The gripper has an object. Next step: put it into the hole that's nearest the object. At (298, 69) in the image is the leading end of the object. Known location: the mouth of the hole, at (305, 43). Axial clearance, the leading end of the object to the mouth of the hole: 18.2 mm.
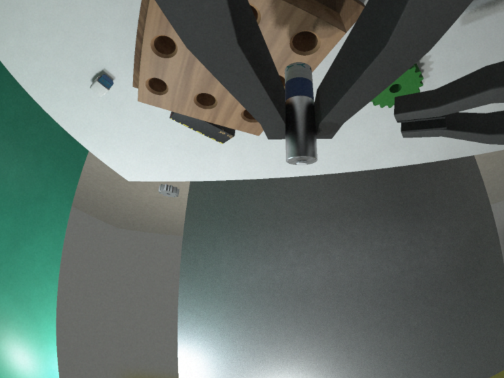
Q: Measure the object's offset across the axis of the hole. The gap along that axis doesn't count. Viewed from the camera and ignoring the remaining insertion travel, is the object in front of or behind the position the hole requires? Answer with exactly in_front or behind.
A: behind

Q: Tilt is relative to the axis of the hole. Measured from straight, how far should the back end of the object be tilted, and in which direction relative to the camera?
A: 12°, toward the camera

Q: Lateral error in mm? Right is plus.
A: -5.5 mm

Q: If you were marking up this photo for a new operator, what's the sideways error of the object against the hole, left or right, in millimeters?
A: Left, 5.5 mm

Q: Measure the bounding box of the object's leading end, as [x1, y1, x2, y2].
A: [284, 61, 311, 77]

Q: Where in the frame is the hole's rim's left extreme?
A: (292, 44)

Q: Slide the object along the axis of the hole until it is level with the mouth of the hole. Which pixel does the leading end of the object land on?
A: (296, 49)
